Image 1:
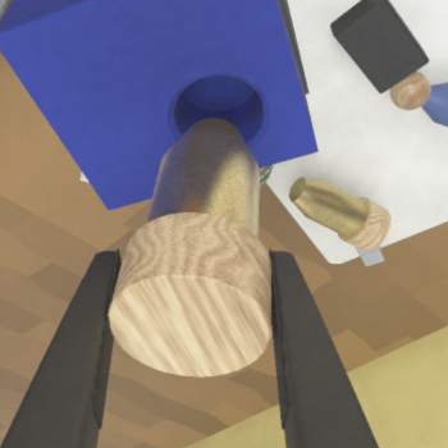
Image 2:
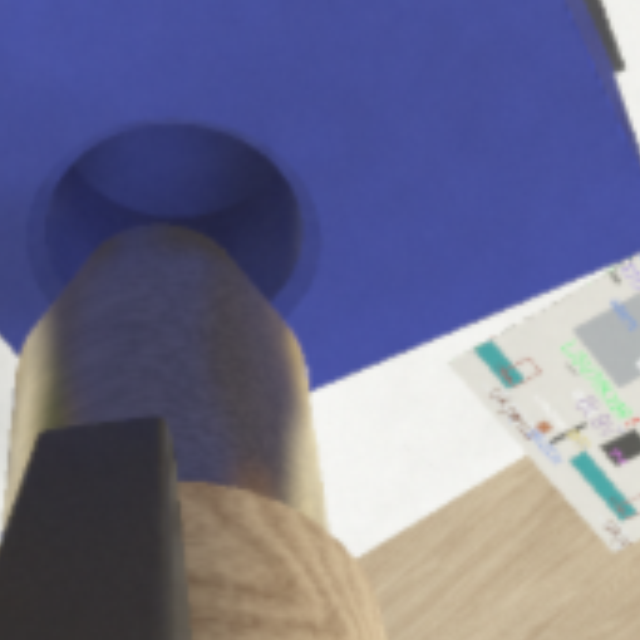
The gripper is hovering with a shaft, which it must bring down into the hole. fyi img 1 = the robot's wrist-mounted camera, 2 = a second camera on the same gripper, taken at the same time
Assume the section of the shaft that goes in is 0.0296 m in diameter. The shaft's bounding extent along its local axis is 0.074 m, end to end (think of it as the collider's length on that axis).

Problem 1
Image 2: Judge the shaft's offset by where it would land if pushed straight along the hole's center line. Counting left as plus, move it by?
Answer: -2 mm

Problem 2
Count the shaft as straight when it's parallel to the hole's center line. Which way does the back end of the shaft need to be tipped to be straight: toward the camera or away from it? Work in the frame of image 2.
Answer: The back end needs to be tipped away from the camera.

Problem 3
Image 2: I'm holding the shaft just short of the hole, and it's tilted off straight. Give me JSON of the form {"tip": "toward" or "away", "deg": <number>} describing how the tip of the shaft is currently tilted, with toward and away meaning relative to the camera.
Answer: {"tip": "away", "deg": 5}

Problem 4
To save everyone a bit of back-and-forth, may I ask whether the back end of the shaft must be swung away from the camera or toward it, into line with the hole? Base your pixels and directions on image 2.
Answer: Away

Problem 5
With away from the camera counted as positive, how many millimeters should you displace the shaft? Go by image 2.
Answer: 1 mm
